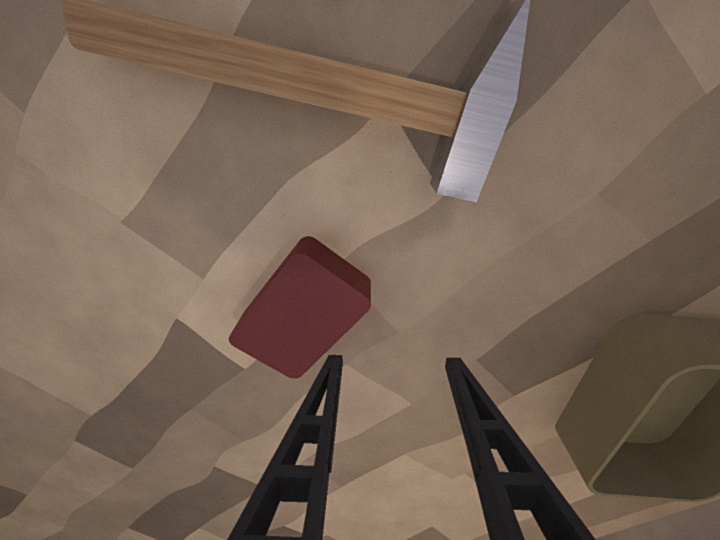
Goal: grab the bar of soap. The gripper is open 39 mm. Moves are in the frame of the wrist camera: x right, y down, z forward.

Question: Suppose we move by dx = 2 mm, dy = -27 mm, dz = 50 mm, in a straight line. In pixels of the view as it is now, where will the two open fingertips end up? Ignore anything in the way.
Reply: (351, 283) and (423, 284)

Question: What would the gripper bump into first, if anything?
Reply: Nothing

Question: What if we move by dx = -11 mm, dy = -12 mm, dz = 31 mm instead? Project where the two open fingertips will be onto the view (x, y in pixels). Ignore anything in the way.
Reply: (322, 316) and (404, 318)

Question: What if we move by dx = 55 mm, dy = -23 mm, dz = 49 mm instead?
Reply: (449, 291) and (522, 292)

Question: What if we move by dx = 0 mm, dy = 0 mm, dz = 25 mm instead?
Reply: (345, 344) and (430, 346)

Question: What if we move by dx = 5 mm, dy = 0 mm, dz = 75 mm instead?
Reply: (357, 325) and (420, 326)

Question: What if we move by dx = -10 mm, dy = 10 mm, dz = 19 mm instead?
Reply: (321, 370) and (409, 372)

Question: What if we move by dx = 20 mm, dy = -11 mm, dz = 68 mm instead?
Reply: (382, 309) and (448, 310)

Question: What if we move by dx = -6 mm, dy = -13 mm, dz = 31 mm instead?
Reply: (333, 313) and (414, 315)

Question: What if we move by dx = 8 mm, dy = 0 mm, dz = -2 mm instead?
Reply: (364, 361) and (469, 363)
